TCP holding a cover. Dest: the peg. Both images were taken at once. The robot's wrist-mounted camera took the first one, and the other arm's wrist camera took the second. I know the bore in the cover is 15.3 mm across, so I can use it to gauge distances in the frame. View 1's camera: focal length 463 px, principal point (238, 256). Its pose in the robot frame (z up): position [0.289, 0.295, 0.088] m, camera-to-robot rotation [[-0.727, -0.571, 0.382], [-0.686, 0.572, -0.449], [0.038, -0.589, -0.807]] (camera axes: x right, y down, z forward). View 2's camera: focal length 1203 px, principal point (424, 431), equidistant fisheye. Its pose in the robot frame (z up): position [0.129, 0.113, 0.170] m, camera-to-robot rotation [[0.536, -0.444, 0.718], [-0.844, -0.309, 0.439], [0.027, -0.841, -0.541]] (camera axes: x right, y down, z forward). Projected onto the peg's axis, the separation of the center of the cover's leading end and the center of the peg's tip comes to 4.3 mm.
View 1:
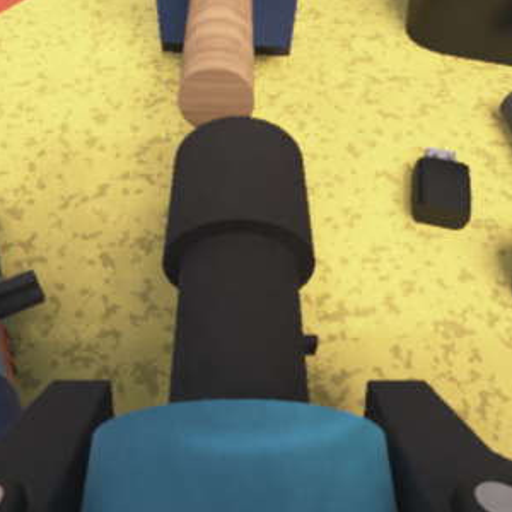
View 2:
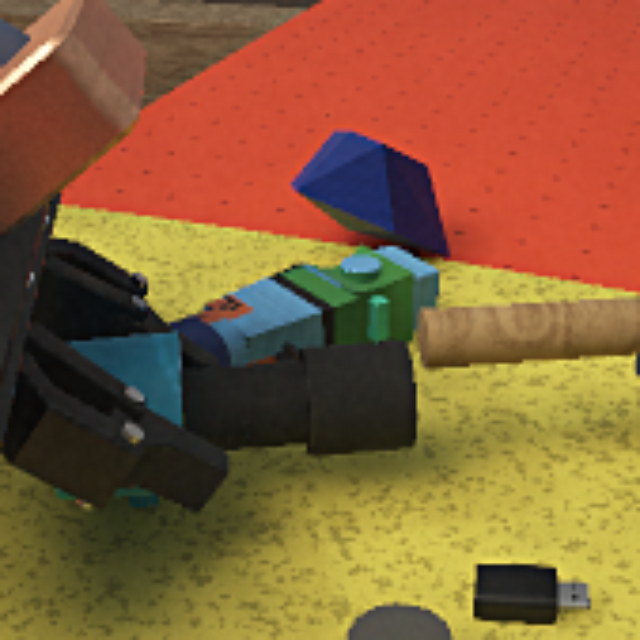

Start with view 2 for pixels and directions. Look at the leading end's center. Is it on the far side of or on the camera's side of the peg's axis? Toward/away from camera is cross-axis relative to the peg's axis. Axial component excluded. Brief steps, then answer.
View 2: leading end at (407, 394), peg at (423, 339)
View 1: leading end at (238, 168), peg at (216, 102)
Let g be the gap along the axis, d the offset away from view 2's camera, and s the offset downward in view 2
s ≈ 12.7 mm
In view 2 it looks 4.5 mm out along the axis: 0.98 g + 0.18 d = 4.5
In view 1 it looks 5.1 mm across the axis (right is positive): -0.84 d + 0.54 s = 5.1
Solving: g = 4.2 mm, d = 2.1 mm
So: far side
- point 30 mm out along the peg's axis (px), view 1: (210, 229)
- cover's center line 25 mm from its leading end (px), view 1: (238, 272)
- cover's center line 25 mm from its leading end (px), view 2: (302, 402)
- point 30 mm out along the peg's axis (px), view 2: (295, 348)
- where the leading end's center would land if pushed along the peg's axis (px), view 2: (425, 393)
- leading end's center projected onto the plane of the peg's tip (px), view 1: (238, 153)
